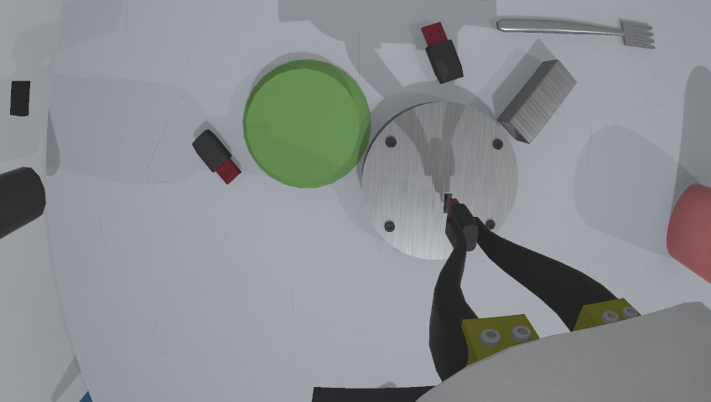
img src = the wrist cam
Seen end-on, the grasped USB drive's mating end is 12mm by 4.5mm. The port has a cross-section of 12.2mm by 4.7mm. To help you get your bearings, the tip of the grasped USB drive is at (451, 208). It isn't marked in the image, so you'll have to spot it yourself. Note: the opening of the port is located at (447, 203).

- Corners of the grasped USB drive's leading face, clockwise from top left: (449, 198), (456, 198), (454, 217), (446, 217)
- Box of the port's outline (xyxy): [443, 193, 452, 213]
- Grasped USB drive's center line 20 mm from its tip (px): (461, 224)
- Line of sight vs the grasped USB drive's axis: 28 deg
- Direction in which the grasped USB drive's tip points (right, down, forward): [0.02, -0.39, 0.92]
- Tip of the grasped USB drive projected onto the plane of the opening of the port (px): (447, 203)
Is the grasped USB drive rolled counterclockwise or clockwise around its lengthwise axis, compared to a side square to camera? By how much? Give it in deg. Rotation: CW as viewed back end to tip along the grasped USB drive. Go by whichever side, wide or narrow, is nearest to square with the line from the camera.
Clockwise, 35 deg
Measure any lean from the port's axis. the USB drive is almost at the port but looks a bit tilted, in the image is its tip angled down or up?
its tip is angled up.
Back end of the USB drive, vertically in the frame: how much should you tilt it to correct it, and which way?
6°, up
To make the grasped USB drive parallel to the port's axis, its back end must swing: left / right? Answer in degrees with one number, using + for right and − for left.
0
